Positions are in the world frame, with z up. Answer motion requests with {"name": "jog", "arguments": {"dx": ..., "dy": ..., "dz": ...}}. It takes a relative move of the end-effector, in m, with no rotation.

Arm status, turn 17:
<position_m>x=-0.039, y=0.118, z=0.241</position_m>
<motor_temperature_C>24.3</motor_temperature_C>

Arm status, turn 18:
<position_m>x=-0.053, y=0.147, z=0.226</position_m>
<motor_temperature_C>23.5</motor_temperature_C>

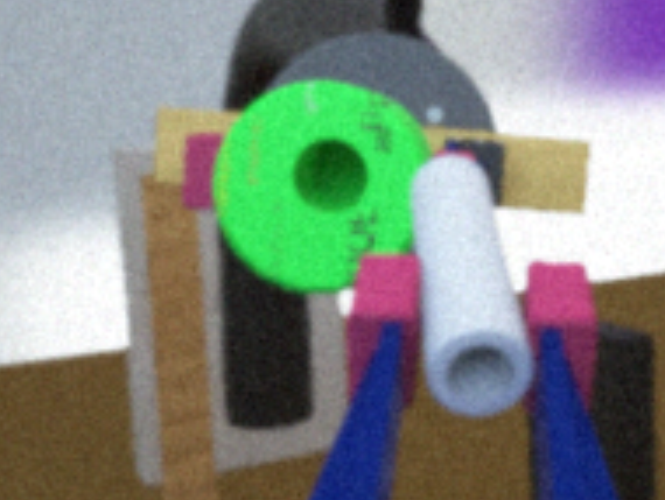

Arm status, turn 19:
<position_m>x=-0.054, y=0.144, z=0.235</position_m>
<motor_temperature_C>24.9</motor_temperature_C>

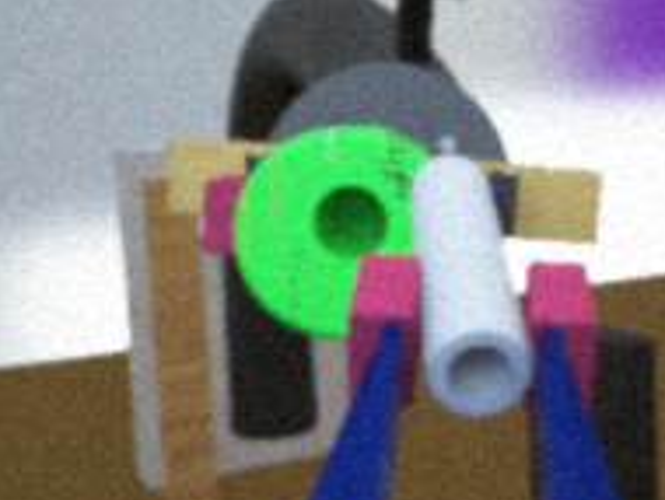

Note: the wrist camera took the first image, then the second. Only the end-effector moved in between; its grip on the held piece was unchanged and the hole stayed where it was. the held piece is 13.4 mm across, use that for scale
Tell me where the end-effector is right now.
x=-0.054, y=0.144, z=0.235
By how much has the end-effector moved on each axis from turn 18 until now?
x=-0.001, y=-0.003, z=0.009
